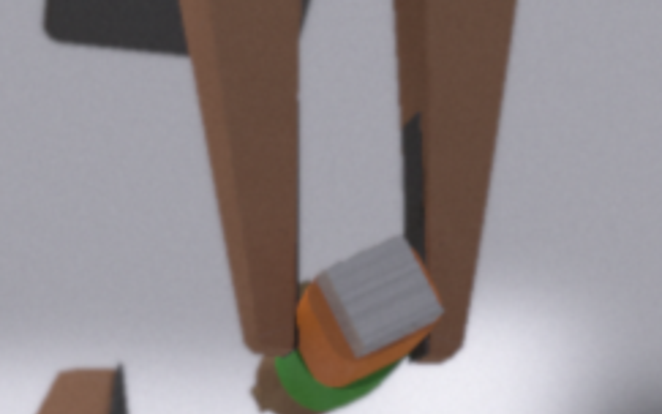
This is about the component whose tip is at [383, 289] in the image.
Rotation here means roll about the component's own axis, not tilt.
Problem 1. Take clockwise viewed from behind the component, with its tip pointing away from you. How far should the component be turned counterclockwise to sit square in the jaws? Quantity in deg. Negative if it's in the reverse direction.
+27
